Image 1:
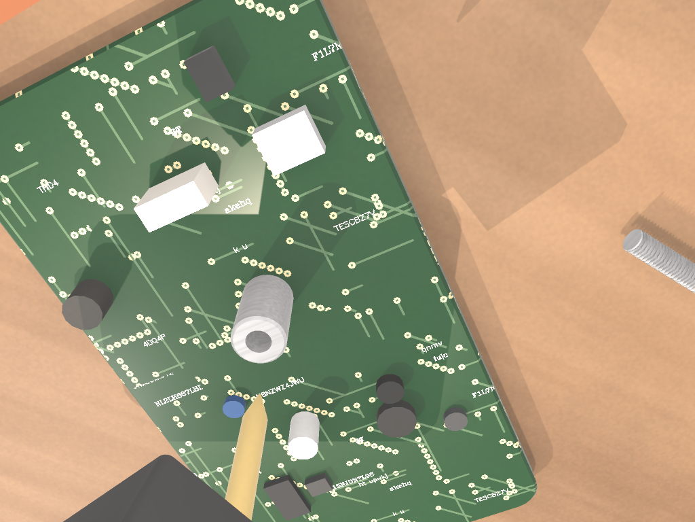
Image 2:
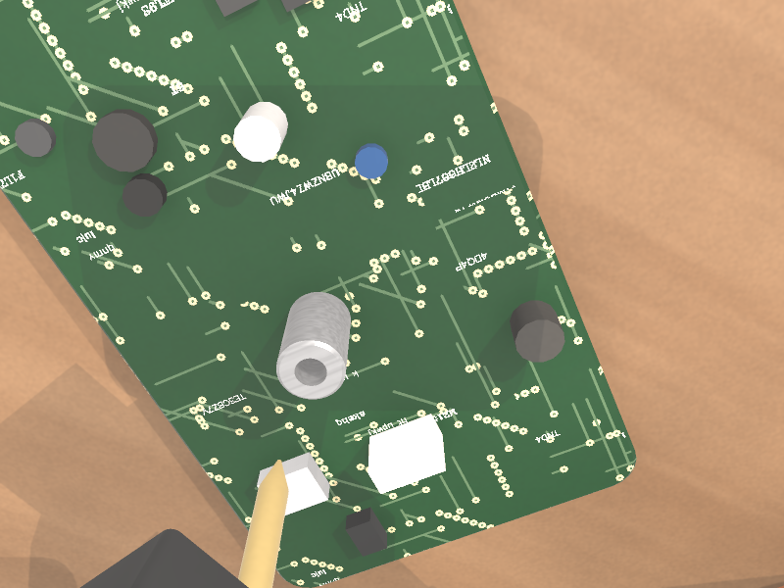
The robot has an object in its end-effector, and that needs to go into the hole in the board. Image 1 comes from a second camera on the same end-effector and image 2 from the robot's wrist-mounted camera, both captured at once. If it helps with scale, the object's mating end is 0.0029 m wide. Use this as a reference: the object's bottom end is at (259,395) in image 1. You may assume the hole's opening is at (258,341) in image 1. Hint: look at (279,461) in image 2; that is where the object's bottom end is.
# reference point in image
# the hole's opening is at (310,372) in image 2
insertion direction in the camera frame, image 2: [0.00, -0.45, 0.89]
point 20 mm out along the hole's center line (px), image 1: (237,440)
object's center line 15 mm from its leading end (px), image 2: (256,577)
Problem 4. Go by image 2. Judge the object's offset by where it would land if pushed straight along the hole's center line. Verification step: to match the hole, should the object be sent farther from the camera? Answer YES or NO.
NO
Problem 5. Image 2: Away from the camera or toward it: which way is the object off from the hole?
away
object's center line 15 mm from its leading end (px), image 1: (241,490)
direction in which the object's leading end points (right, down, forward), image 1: [0.00, -0.45, 0.89]
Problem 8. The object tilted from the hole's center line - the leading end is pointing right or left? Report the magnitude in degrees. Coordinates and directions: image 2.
0°
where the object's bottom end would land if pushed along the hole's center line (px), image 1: (271,332)
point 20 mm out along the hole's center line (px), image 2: (290,489)
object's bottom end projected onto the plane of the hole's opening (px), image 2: (294,384)
